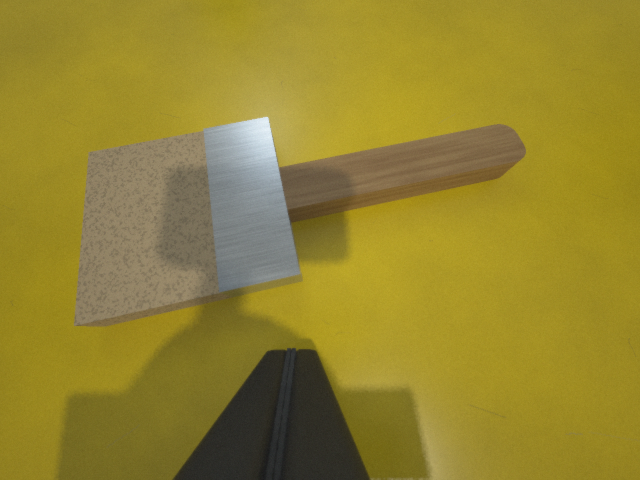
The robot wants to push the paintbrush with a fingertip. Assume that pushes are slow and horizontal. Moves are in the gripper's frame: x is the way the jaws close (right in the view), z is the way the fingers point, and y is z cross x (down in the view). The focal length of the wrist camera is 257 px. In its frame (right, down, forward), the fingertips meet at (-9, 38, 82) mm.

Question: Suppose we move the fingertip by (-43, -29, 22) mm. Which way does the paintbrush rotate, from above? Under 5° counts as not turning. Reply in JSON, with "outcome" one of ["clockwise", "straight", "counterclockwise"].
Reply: {"outcome": "clockwise"}

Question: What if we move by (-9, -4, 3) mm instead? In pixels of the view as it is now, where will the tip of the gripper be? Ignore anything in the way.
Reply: (266, 342)

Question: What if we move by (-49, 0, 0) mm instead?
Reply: (138, 360)

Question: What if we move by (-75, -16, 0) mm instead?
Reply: (40, 319)
